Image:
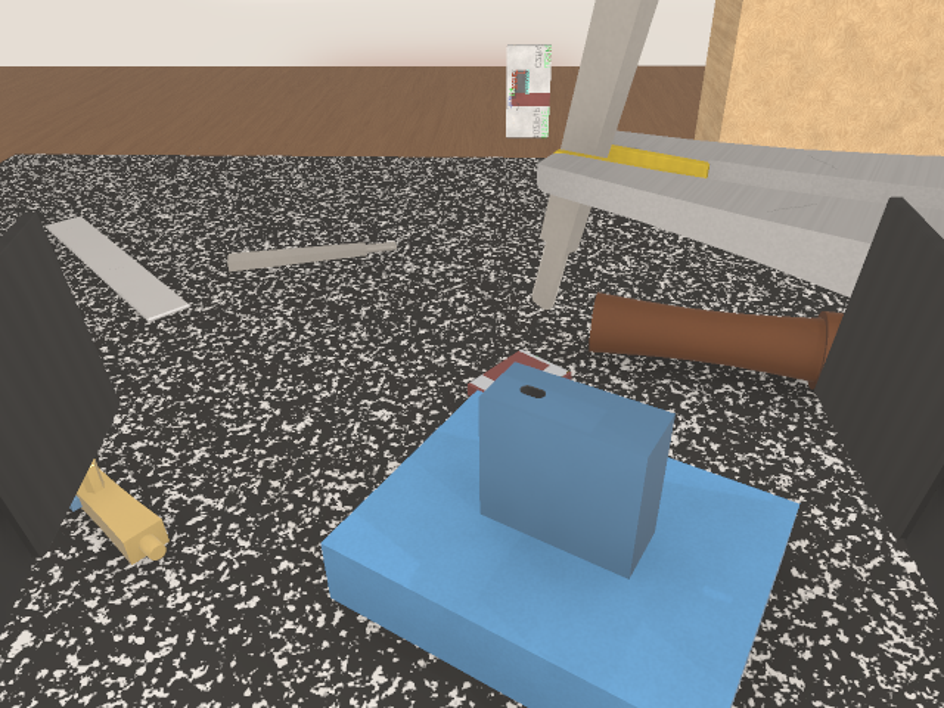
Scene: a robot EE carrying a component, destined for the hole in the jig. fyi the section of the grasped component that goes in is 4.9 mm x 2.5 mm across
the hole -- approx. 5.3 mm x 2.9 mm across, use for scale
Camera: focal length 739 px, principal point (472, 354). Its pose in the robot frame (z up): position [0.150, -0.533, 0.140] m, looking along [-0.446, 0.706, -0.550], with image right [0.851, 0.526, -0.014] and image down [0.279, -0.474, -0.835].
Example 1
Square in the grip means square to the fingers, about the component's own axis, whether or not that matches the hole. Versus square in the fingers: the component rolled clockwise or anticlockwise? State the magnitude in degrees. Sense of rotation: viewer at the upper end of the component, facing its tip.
clockwise, 17°

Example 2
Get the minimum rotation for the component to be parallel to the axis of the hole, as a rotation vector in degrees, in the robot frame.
[0, -12, 0]

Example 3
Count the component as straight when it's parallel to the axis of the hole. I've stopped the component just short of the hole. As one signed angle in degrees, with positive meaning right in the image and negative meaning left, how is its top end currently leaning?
11°

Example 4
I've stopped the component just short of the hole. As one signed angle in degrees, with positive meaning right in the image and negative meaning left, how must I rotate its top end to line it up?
-11°

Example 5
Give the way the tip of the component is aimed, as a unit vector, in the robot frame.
[-0.21, -0.01, -0.98]

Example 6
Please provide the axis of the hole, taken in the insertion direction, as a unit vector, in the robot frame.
[0.00, 0.00, -1.00]

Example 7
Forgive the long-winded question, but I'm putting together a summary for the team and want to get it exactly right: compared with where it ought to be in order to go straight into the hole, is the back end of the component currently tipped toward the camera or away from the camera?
Toward

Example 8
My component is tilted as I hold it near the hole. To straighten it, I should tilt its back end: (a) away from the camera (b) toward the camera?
a

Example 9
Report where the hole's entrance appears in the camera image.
(532, 391)

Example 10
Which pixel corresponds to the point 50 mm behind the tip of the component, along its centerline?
(618, 29)

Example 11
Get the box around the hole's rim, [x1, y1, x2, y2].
[520, 385, 545, 397]

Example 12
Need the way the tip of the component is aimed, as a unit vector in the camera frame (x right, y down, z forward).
[-0.17, 0.76, 0.63]

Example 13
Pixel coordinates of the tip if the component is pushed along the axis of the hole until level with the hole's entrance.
(538, 389)

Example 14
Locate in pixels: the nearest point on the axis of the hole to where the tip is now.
(536, 305)

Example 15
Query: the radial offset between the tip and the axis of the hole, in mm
1.4 mm
